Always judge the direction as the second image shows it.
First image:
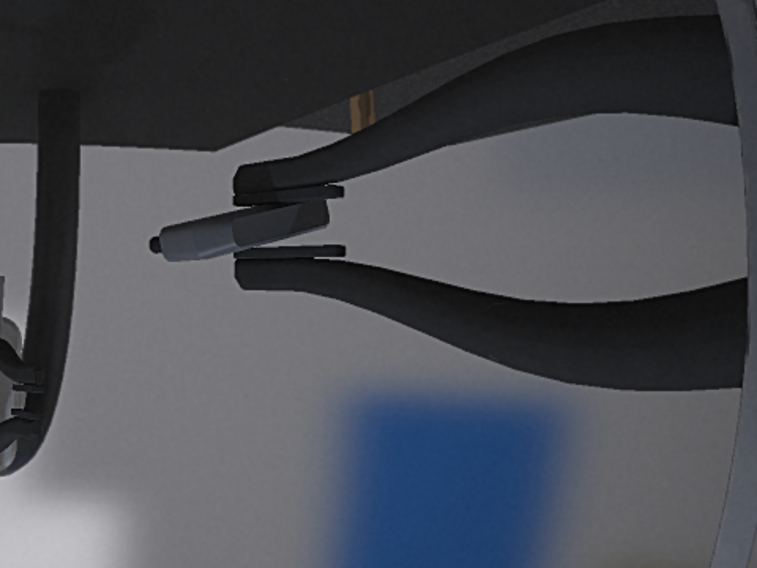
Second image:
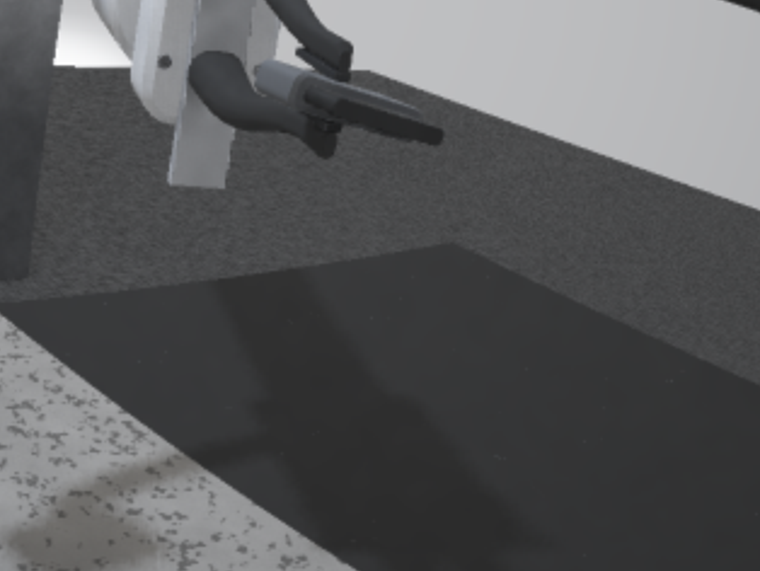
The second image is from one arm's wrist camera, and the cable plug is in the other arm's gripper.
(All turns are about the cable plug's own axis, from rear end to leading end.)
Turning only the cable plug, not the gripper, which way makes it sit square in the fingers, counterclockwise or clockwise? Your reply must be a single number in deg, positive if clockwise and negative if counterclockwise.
-13
